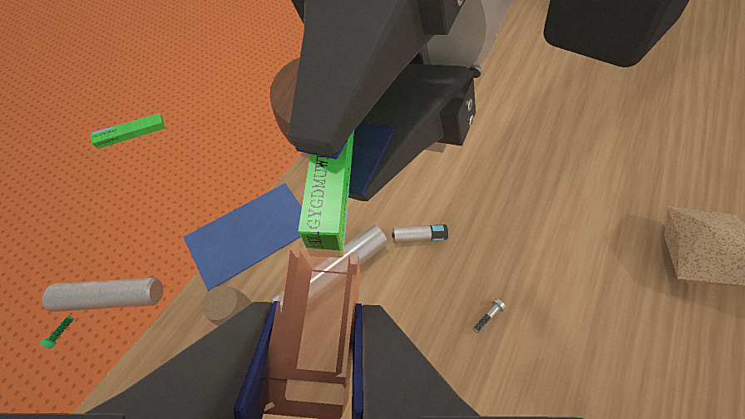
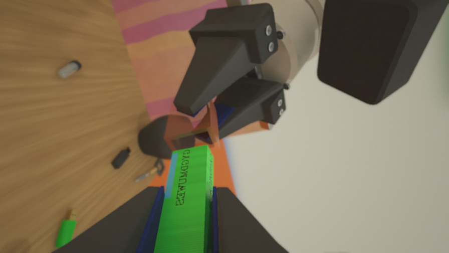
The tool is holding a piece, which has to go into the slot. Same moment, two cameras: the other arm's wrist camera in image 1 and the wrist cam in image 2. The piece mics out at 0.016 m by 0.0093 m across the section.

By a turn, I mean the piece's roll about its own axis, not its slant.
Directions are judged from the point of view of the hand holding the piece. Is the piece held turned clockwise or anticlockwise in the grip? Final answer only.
anticlockwise
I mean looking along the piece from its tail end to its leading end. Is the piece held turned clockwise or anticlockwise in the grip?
anticlockwise
